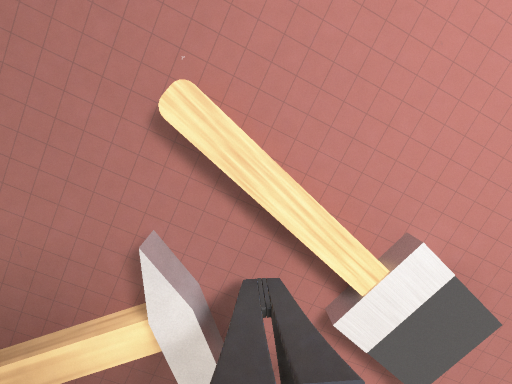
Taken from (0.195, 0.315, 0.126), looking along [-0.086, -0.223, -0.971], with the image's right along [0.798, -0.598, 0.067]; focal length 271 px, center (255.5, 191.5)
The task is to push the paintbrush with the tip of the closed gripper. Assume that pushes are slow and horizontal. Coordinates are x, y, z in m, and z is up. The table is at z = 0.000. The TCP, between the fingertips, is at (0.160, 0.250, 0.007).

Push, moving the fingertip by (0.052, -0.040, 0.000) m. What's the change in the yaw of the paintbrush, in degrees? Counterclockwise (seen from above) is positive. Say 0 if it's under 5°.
0

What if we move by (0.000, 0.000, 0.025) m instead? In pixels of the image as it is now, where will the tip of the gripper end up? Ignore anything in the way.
(266, 317)

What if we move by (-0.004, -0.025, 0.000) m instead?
(283, 320)

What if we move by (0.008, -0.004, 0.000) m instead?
(279, 278)
